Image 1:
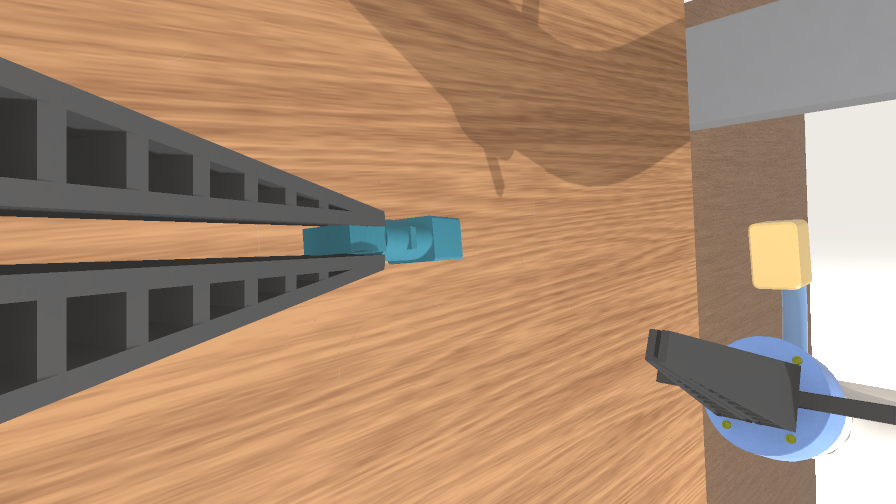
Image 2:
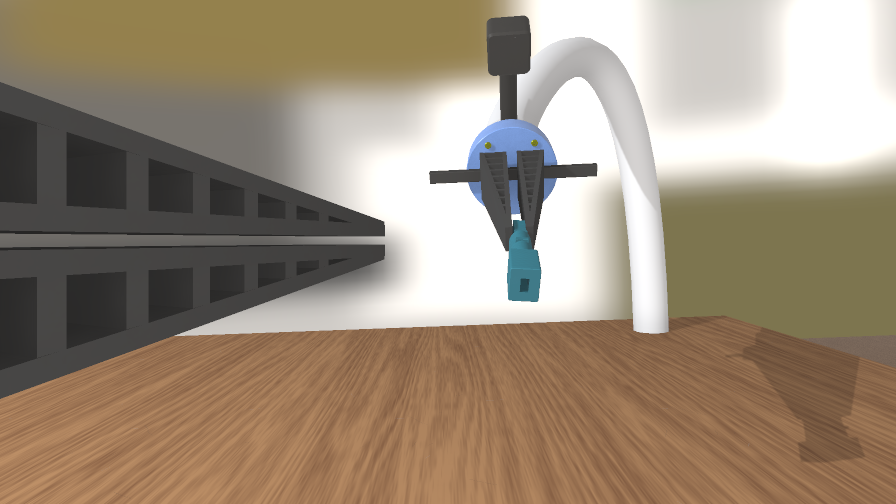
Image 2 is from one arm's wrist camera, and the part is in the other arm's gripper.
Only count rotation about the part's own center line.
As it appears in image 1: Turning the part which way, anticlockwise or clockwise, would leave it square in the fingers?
Clockwise
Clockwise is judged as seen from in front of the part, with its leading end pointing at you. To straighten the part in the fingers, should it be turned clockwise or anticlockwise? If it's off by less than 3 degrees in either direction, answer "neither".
Anticlockwise
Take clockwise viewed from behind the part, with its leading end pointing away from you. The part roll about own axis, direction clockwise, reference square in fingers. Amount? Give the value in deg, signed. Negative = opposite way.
-5
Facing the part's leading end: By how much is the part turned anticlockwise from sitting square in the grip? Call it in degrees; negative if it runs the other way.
-5
